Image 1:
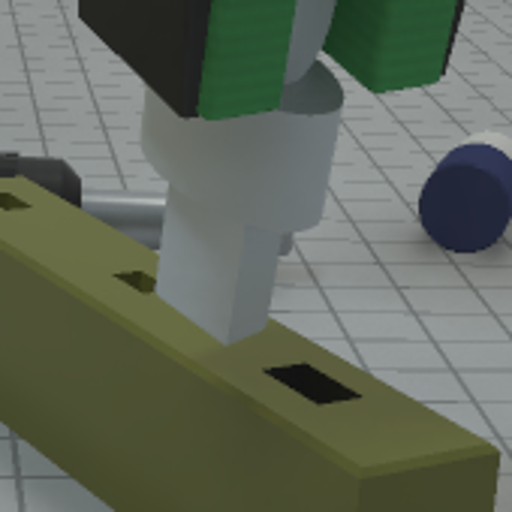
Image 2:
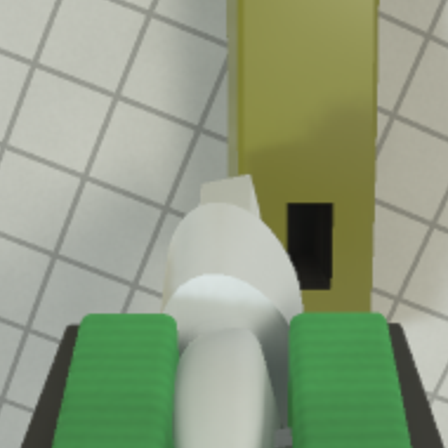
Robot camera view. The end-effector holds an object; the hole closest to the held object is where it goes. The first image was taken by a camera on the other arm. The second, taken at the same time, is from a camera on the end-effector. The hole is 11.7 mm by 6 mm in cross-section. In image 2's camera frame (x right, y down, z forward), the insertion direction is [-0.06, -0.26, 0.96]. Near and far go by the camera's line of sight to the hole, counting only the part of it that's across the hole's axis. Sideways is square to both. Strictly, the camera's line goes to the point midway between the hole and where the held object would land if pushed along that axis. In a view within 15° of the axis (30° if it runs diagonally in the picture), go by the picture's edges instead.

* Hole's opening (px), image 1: (311, 383)
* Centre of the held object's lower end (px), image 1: (210, 312)
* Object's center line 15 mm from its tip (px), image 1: (227, 191)
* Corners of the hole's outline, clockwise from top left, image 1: (260, 369), (305, 362), (364, 397), (318, 405)
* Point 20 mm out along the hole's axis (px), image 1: (324, 203)
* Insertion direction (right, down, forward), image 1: [-0.07, 0.90, 0.44]
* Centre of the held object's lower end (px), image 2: (236, 218)
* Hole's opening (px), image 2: (309, 246)
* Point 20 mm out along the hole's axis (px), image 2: (333, 297)
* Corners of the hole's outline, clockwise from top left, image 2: (286, 203), (333, 202), (331, 289), (285, 290)
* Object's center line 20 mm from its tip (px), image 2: (235, 316)
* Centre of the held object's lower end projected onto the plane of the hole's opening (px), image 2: (233, 203)
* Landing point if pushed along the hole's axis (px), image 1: (206, 377)
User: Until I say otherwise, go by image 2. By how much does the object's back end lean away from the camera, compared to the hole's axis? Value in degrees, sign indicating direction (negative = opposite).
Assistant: 13
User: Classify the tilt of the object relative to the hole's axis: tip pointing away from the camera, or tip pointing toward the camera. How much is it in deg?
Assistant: Toward, 13°
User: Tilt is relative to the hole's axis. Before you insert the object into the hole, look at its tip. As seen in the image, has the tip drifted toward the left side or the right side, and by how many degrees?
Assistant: The right side, 9 degrees
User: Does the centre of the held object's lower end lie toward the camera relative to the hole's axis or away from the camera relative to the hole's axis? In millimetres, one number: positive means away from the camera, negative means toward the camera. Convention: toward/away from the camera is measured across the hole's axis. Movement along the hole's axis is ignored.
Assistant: -8.9
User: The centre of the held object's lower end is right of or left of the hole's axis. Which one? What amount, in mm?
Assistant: Left, 7.1 mm
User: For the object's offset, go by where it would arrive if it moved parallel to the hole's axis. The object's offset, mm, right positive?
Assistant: -7.1 mm
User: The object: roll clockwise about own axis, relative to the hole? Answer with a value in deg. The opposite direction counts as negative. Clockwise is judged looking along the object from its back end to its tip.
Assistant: -13
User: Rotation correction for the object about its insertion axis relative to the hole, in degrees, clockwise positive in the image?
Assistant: +13
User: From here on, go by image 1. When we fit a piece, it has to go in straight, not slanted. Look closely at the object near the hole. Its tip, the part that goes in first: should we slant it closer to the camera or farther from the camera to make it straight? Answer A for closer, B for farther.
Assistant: A
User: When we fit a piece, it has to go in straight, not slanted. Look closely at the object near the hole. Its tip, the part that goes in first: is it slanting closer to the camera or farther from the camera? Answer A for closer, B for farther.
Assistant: B
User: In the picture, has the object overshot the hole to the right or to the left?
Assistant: It has overshot to the left.
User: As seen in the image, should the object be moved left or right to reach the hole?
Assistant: Right
